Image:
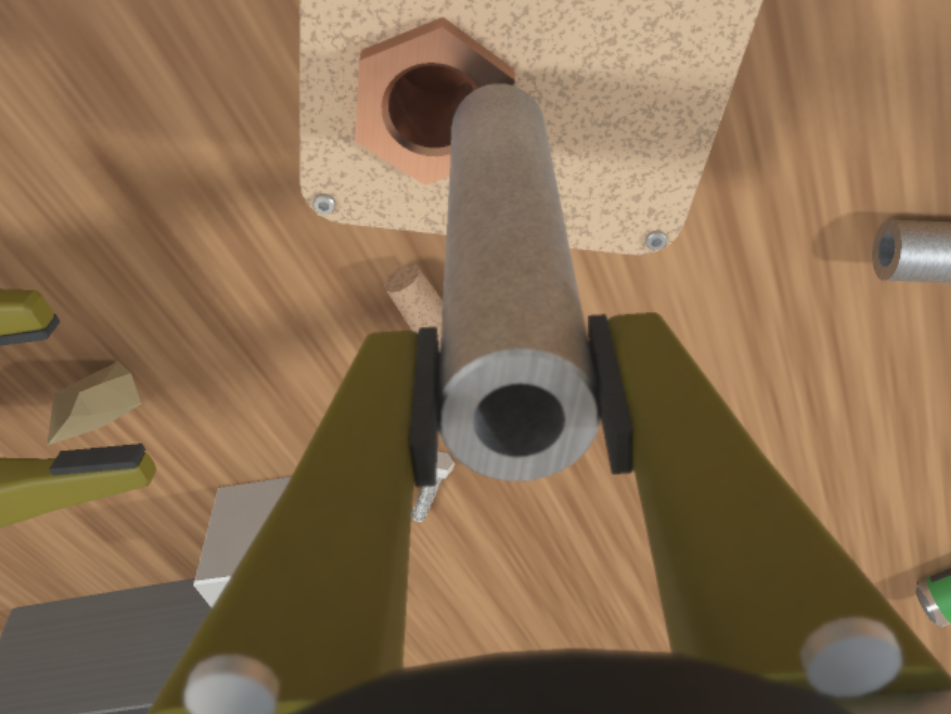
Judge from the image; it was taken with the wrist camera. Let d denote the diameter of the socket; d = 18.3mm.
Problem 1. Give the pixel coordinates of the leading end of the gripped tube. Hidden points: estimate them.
(498, 130)

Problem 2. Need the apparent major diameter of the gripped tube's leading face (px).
93 px

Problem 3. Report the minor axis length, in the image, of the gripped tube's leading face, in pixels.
90 px

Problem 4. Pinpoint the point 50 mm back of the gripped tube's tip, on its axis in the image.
(506, 244)

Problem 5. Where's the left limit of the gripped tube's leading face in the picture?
(451, 129)

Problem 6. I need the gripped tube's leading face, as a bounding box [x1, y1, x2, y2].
[451, 83, 544, 174]

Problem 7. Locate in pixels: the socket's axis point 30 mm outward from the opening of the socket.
(427, 195)

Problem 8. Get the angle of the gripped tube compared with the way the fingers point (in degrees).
0°

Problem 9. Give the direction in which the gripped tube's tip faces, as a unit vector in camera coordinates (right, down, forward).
[-0.01, -0.55, 0.84]

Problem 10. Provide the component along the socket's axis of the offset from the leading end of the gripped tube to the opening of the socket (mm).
9.3 mm

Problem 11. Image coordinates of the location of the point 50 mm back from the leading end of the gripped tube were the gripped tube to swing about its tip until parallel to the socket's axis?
(504, 296)

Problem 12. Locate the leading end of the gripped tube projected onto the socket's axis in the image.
(431, 135)

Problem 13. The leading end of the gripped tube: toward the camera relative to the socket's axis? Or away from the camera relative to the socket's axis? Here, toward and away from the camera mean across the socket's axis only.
Toward

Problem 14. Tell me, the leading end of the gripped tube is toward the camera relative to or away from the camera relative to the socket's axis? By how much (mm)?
Toward, 1.3 mm

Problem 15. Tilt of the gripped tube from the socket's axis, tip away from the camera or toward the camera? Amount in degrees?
Away, 11°

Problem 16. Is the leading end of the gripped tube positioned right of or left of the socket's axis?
Right
